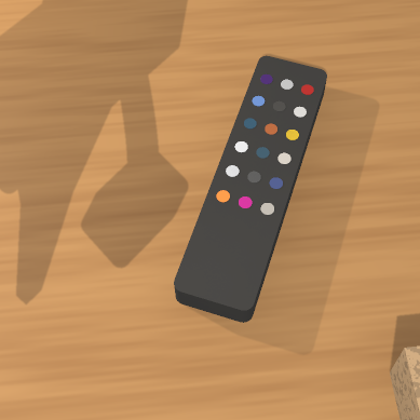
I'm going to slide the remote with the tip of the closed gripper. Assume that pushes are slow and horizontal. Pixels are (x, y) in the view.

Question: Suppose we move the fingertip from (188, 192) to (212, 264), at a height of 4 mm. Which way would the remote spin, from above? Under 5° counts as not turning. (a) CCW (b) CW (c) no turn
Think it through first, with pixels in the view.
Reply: In the view, it goes mostly down.
The center of mass is at (255, 178).
The push's line passes left of the center of mass.
Pushing down, left of the center of mass, turns it counterclockwise.
Answer: a
